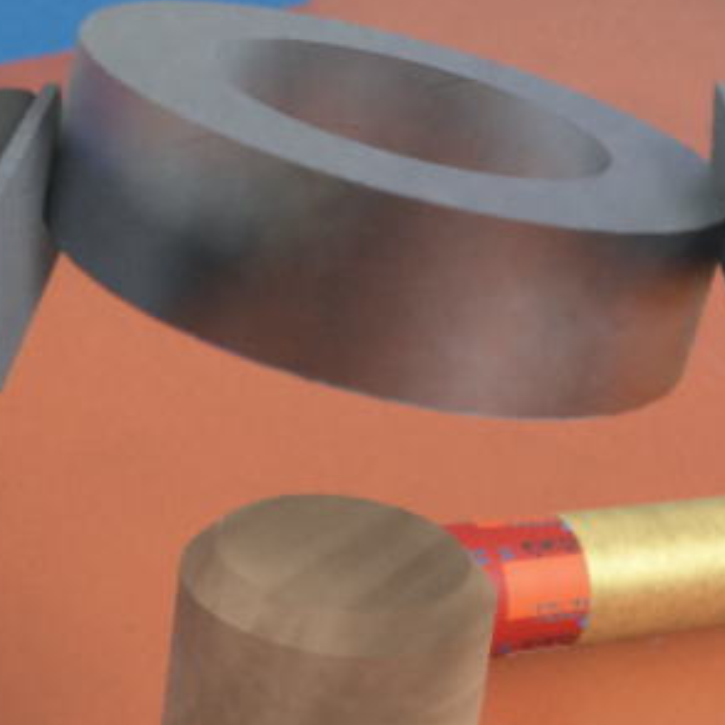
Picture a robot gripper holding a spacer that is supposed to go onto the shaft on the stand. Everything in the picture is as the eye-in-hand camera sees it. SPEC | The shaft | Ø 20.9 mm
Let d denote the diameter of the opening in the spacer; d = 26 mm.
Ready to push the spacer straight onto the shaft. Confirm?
No. Swing the spacer's top 7° left, pivoting on its leading end. Then slide it straight on.
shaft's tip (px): [342, 549]
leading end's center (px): [364, 275]
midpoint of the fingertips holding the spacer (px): [387, 160]
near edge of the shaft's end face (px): [335, 609]
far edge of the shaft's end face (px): [349, 496]
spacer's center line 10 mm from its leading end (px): [404, 128]
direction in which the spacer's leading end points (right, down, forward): [-0.25, 0.94, 0.24]
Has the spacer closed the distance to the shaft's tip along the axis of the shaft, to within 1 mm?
no
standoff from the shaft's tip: 18.4 mm
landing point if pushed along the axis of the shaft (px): [330, 539]
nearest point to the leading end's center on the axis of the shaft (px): [378, 282]
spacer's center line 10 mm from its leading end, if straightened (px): [384, 124]
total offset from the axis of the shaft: 1.5 mm
